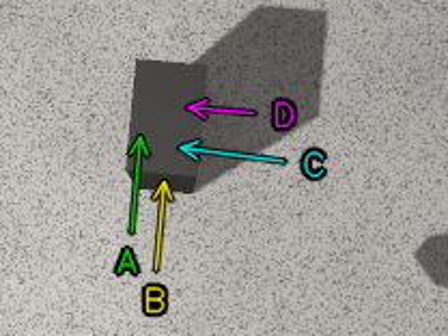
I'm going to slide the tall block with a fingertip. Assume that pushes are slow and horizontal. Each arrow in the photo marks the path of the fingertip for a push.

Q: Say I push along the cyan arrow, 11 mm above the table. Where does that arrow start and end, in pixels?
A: From [284, 161] to [180, 147]

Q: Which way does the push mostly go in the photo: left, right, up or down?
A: left

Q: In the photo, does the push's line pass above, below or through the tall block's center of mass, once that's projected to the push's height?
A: Through it

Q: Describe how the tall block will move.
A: It slides along with almost no turn.
